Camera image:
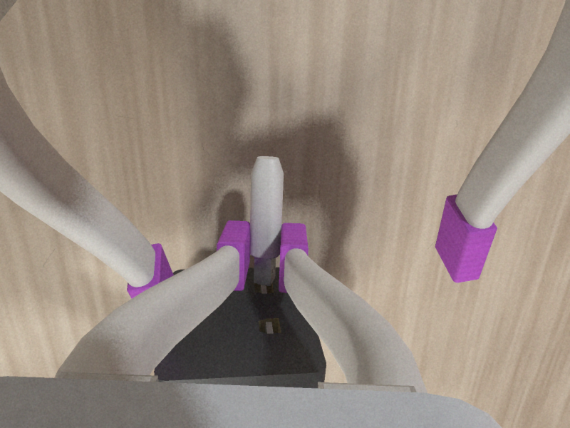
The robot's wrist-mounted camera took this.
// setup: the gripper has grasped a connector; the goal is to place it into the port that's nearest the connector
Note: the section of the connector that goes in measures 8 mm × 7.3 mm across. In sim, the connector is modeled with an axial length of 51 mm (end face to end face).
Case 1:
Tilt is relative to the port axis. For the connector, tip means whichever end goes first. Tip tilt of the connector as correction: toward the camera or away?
As correction, the tip should be tilted 9° away from the camera.

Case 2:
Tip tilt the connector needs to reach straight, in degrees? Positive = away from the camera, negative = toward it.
+9°

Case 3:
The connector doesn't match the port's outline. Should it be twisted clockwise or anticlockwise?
anticlockwise

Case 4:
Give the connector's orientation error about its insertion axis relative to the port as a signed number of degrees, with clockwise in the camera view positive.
20°

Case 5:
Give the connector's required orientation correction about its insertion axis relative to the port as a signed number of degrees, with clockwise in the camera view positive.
-20°
